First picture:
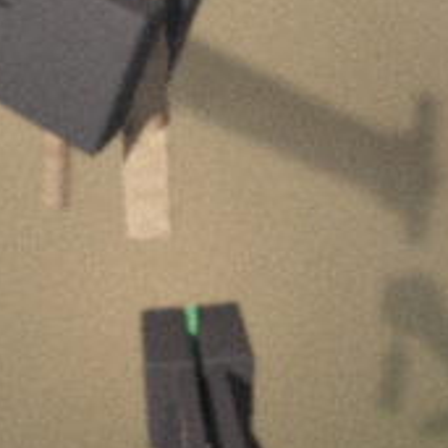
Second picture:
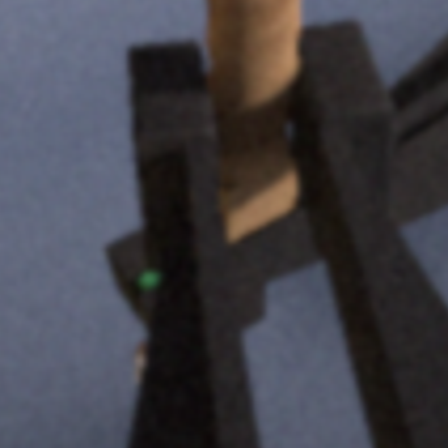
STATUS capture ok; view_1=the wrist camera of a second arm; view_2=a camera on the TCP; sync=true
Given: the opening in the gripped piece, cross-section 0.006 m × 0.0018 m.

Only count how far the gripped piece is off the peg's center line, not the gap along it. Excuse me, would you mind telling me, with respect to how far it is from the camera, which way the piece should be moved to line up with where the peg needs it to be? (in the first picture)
Farther from the camera

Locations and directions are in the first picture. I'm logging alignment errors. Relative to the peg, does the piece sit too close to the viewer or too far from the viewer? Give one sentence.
It sits too close to the viewer.

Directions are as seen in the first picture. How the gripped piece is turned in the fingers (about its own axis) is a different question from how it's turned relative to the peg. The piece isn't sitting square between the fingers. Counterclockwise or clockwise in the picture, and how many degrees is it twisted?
Counterclockwise, 25°

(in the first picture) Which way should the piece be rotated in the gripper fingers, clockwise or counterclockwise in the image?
Clockwise

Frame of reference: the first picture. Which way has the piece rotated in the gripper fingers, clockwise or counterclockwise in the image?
Counterclockwise

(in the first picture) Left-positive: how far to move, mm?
-7 mm
